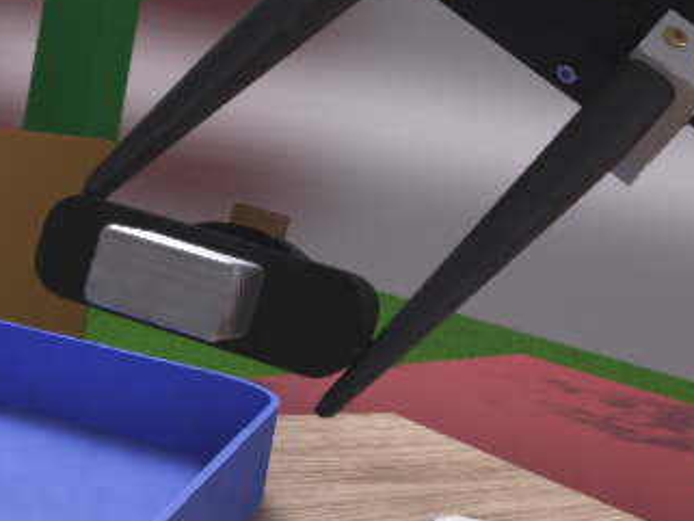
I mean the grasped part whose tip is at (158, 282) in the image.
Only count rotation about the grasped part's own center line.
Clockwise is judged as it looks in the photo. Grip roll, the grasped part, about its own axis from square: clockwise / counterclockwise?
Counterclockwise

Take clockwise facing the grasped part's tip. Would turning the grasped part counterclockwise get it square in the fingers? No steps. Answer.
No

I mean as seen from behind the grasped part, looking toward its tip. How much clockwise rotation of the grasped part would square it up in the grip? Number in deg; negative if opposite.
-23
